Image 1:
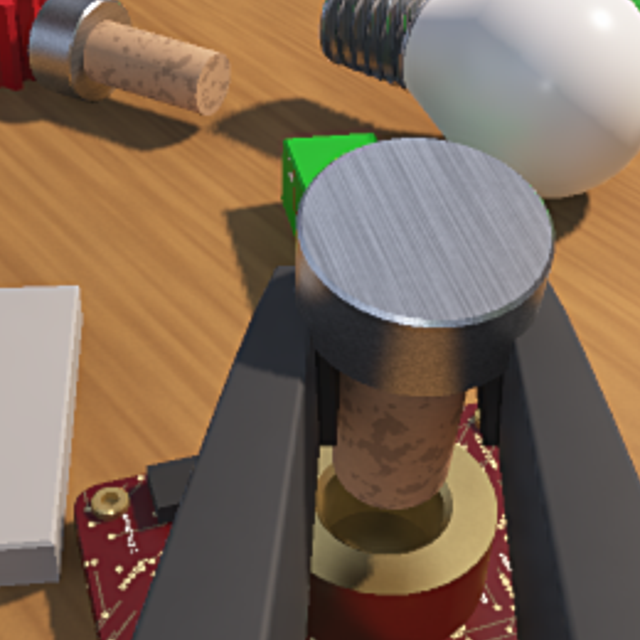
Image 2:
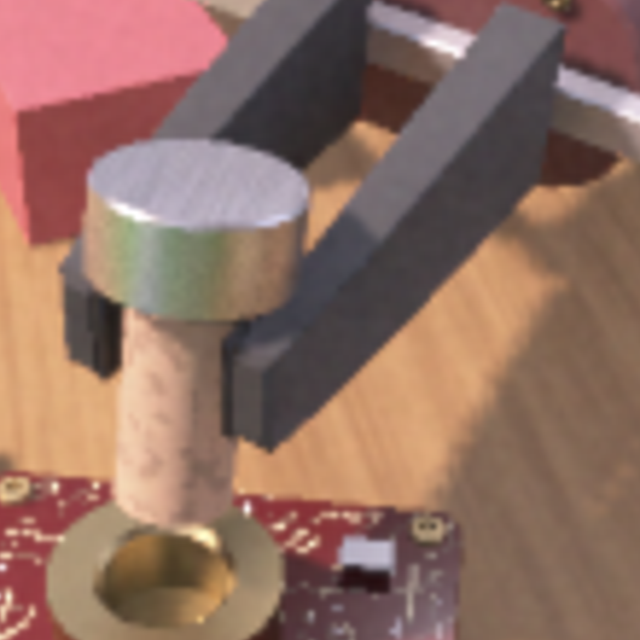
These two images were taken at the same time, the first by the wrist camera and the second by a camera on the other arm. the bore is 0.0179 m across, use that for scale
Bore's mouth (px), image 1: [383, 499]
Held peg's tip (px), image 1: [391, 456]
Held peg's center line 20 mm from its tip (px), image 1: [405, 368]
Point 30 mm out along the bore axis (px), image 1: [401, 338]
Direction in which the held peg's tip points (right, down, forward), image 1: [-0.08, 0.67, 0.73]
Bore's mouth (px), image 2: [164, 574]
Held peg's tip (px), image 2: [173, 493]
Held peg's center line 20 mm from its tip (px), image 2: [184, 364]
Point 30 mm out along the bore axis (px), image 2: [152, 412]
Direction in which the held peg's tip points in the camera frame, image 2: [-0.11, 0.85, 0.51]
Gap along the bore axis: 12.5 mm
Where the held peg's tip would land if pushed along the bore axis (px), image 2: [177, 556]
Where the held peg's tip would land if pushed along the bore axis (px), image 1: [384, 519]

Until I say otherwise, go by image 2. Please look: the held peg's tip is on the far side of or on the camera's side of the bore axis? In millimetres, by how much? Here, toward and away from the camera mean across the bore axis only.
3.1 mm to the far side

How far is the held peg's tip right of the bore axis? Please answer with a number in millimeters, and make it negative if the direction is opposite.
2.0

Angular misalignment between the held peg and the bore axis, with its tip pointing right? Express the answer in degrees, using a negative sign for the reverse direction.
-7

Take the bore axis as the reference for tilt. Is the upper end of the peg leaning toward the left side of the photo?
No

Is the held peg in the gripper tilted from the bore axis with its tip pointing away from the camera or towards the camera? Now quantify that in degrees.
10° towards

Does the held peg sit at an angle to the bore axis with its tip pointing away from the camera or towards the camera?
Towards
